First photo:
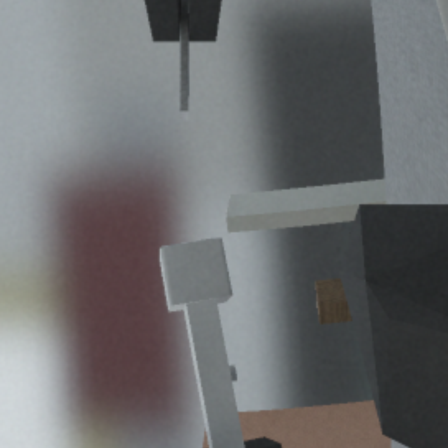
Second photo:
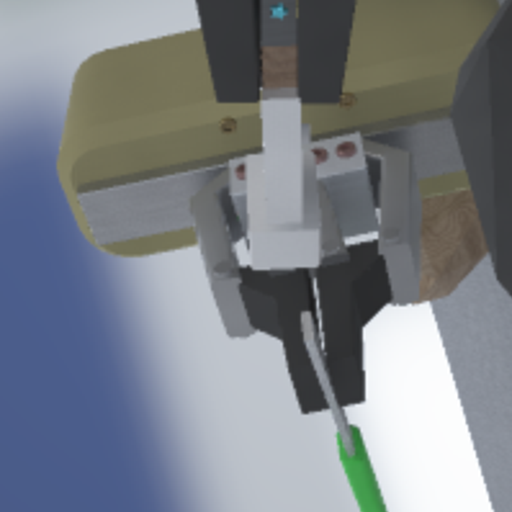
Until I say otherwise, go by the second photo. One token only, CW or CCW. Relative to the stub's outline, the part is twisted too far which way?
CW

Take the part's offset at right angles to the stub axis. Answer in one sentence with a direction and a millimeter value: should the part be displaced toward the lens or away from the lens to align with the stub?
It should be displaced 2.8 mm toward the lens.

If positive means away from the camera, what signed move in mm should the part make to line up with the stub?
-2.8 mm

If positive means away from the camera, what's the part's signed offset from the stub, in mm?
+2.8 mm

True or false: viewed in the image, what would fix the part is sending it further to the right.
False

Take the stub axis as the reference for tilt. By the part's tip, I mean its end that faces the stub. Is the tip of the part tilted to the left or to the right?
The tip is tilted to the left.

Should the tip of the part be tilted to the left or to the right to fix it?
The tip should be tilted to the right.

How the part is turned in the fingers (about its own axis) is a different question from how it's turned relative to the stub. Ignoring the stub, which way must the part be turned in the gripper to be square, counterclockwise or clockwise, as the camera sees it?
It must be turned clockwise in the gripper.
